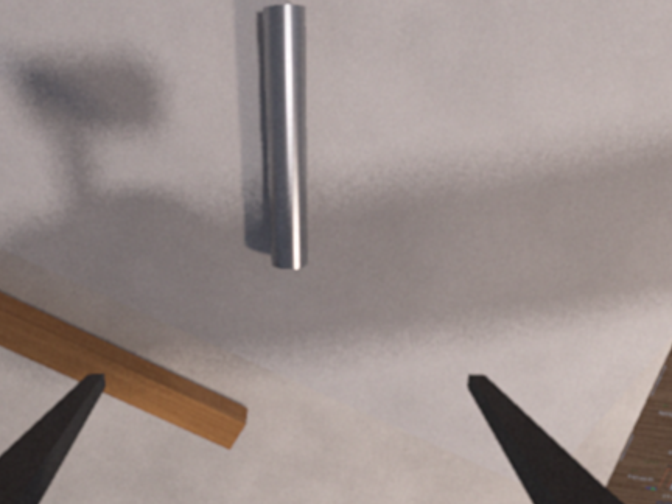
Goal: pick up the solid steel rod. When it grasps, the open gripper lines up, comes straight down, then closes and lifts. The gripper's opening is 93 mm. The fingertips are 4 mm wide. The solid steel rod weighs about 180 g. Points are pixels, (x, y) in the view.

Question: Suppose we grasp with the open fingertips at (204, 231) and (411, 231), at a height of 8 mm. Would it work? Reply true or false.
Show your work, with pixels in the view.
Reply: Way in: clear.
The fingers overlap it by 9 mm from their tips.
Width at the pads: 16 mm
Once gripped, the pads press on it about 5° from head-on.
Weight: about 180 g
Center of mass: (287, 145), 38 mm horizontally from the middle of where it's gripped
The pads can hold that.
Answer: true
